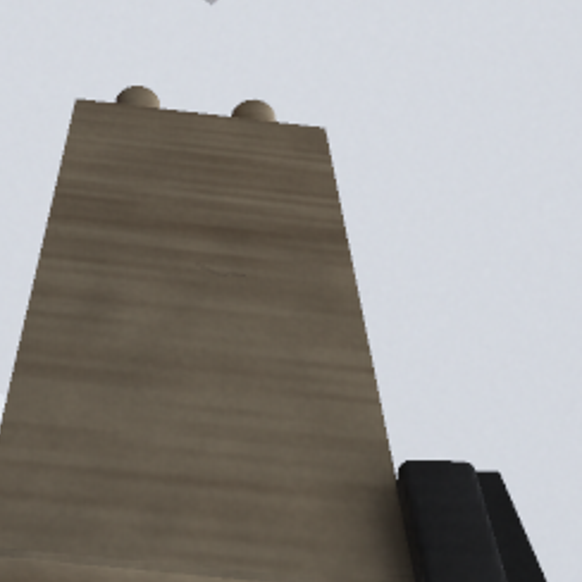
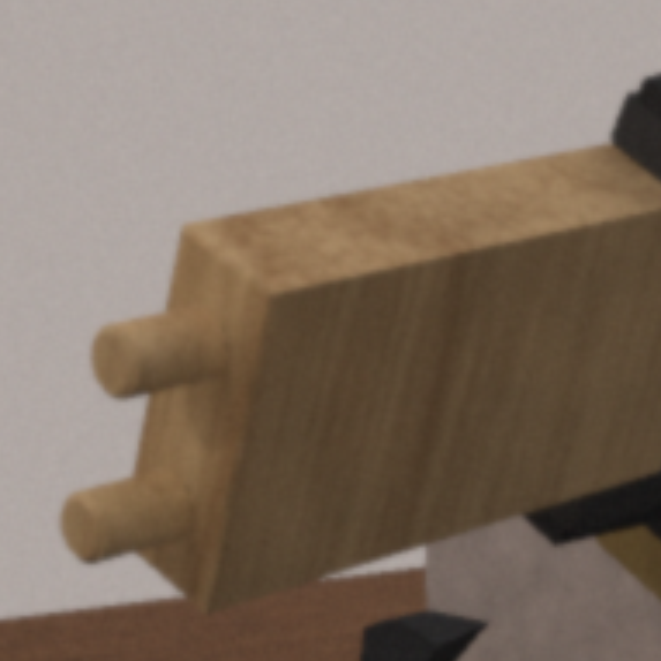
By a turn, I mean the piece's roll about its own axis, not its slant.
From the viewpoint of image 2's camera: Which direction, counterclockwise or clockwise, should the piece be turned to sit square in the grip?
Clockwise

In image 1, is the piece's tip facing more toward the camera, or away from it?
Away

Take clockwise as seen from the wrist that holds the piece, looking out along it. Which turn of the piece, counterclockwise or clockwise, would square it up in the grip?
Counterclockwise

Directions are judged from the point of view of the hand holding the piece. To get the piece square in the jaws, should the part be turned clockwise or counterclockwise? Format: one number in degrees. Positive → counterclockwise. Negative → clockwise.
7

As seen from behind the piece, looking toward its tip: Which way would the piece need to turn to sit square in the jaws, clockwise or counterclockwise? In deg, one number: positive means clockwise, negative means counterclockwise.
-7
